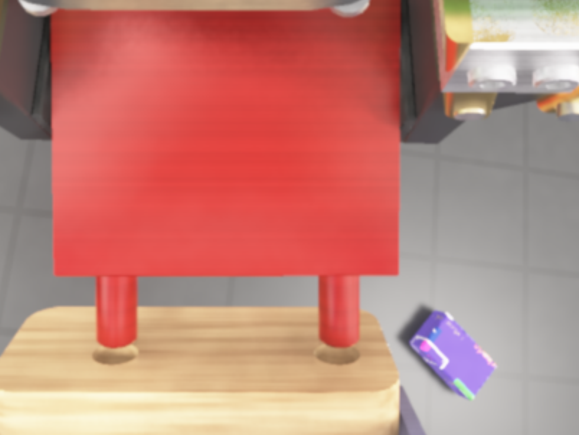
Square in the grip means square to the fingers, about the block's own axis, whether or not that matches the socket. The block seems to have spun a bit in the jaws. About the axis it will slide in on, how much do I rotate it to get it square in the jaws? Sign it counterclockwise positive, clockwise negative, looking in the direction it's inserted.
-2°

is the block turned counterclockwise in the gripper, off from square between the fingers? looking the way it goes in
yes
